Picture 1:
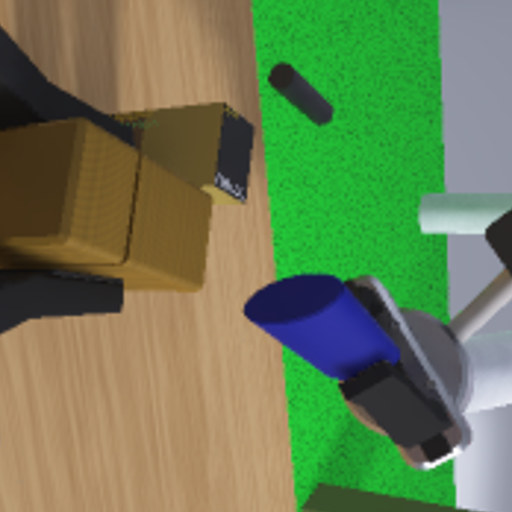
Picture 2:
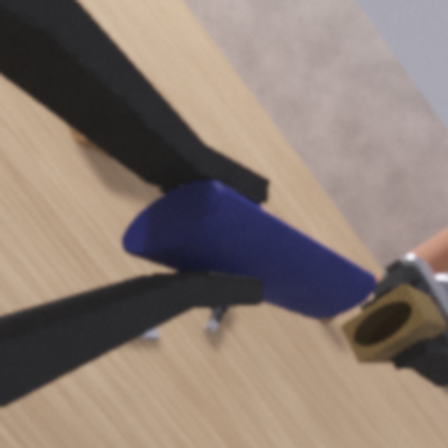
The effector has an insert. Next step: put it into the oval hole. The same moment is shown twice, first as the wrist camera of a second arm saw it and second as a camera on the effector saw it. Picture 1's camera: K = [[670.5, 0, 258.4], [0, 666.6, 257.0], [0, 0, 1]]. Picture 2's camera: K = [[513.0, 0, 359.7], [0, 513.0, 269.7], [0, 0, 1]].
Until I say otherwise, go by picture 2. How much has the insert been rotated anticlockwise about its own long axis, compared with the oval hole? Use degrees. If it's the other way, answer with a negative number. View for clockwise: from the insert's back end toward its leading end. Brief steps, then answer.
Across its leading end, its midline runs from (335, 278) to (340, 313)
Matched to the oval hole, that would run from (330, 280) to (344, 311)
So it's rolled about 15° clockwise
So: -15
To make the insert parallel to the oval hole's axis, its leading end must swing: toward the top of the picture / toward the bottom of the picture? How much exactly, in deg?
5° up
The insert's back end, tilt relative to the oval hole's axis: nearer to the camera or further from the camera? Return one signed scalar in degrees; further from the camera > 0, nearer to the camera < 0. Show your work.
Leading end at (337, 295)
50 mm back along its center line: (245, 253)
If it were straight, that would be at (259, 271)
The difference has a component of 19.8 px further from the camera
At about 2.97 px/mm, that's 19.8 / 2.97 = 6.7 mm
Its back end leans asin(6.7 / 50) = 8° that way, so its leading end points nearer to the camera
So: +8
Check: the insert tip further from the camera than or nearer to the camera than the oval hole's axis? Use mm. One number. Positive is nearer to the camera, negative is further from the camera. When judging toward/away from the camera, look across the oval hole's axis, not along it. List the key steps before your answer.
Picture 2: leading end at (337, 295), oval hole at (382, 323)
Picture 1: leading end at (291, 298), oval hole at (134, 244)
Let g be the gap along the axis, d the offset away from picture 2's camera, and s the offset downward in picture 2
s ≈ -6.7 mm
In picture 2 it looks 17.8 mm out along the axis: 0.36 g + 0.93 d + 0.04 s = 17.8
In picture 1 it looks 50.3 mm out along the axis: 0.65 g - 0.33 d - 0.68 s = 50.3
Solving: g = 67.1 mm, d = -6.5 mm
So: +6.5
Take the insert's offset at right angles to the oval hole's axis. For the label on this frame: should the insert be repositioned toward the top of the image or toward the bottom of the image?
Bottom
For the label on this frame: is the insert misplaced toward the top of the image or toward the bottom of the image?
Top
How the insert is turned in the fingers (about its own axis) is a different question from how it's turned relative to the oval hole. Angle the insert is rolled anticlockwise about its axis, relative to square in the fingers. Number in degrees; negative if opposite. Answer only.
+18
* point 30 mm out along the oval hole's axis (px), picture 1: (203, 272)
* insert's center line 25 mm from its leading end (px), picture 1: (318, 322)
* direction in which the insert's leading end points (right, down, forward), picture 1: [-0.40, -0.38, -0.84]
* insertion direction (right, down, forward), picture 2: [0.39, 0.17, 0.90]
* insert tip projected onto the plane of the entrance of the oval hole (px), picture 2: (397, 313)
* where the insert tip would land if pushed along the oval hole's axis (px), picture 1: (168, 244)
